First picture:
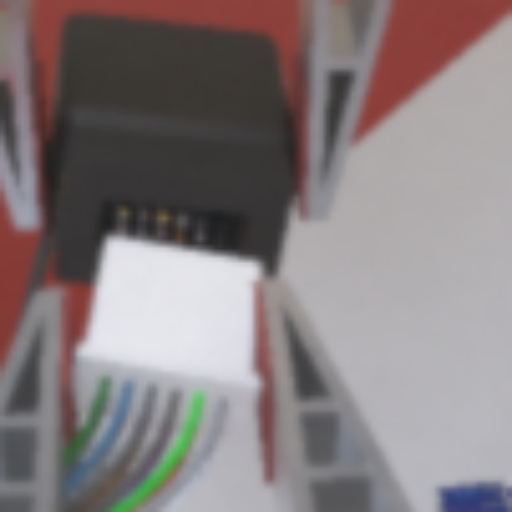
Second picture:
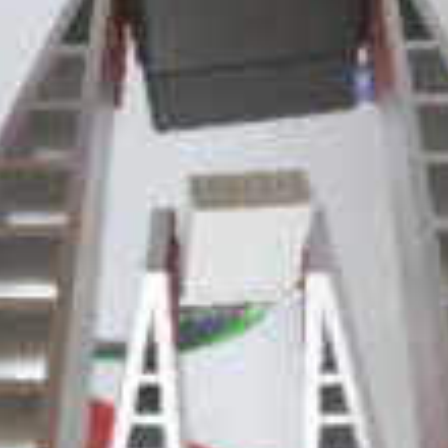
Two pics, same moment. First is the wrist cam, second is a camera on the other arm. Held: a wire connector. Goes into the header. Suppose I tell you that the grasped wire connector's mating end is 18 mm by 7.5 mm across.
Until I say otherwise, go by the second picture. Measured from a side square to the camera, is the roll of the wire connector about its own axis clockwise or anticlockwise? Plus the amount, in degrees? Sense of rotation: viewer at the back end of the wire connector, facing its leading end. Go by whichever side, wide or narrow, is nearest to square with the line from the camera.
17° clockwise
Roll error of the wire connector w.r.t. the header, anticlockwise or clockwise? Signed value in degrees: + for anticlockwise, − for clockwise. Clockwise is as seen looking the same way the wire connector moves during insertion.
-1
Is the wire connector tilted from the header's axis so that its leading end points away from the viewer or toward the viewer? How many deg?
5° toward
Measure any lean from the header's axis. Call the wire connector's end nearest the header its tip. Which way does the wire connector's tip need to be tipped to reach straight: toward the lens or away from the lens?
Away from the lens, by 5°.
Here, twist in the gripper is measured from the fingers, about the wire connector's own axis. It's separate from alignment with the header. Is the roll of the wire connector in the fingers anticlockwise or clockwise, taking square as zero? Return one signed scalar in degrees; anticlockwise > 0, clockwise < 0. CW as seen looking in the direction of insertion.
-11
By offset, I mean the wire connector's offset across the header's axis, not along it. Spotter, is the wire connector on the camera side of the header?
Yes
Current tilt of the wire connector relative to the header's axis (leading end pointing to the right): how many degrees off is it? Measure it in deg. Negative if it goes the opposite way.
+7
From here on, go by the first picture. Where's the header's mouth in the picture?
(172, 234)
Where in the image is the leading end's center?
(180, 273)
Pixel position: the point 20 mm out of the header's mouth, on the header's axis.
(178, 324)
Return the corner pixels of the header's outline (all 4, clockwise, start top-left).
(102, 198), (250, 215), (240, 268), (94, 253)
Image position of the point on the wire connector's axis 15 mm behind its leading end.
(168, 357)
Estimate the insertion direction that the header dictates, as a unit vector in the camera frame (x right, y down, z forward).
[-0.02, -0.59, 0.81]
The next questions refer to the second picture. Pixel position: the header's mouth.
(245, 83)
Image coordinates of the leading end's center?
(251, 189)
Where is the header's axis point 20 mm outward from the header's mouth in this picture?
(248, 189)
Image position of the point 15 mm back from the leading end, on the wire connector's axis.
(240, 255)
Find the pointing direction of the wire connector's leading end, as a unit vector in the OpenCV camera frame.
[0.11, -0.78, -0.62]
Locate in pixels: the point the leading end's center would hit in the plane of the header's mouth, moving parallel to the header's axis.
(249, 102)
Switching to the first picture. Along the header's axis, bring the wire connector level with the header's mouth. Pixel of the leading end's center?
(175, 203)
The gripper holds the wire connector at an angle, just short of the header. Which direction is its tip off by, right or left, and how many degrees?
Right, 7 degrees
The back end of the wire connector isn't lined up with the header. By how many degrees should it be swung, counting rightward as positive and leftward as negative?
+7°
